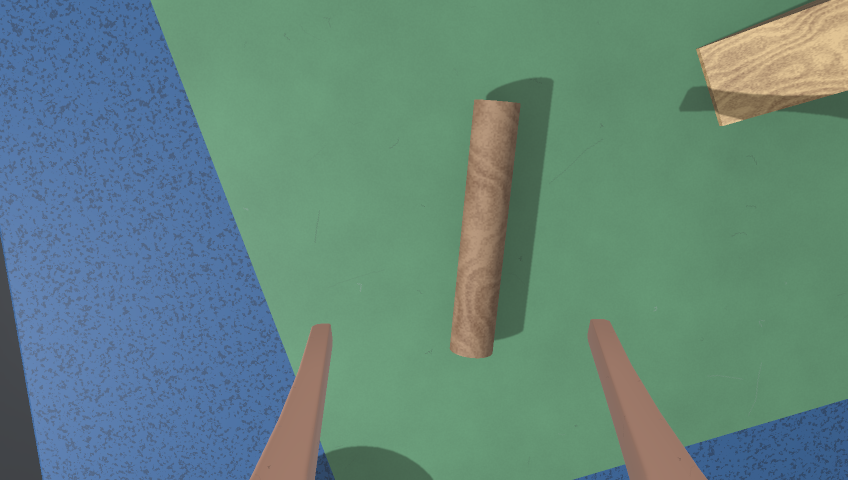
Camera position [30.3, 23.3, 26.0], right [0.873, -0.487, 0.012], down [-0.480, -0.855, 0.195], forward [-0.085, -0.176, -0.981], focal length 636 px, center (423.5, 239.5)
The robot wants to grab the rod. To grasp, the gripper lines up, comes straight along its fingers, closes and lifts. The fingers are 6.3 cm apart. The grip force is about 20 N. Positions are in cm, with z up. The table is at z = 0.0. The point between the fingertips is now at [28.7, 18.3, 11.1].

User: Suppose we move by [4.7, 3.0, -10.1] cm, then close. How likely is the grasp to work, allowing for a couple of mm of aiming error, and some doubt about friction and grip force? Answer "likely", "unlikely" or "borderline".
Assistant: likely

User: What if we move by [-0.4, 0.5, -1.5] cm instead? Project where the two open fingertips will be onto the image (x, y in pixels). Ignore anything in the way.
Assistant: [315, 306] and [551, 302]

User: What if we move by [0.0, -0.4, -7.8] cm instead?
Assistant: [365, 269] and [537, 267]

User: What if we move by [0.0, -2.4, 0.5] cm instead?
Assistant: [380, 421] and [637, 416]

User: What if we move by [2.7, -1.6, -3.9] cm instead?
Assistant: [451, 292] and [657, 289]
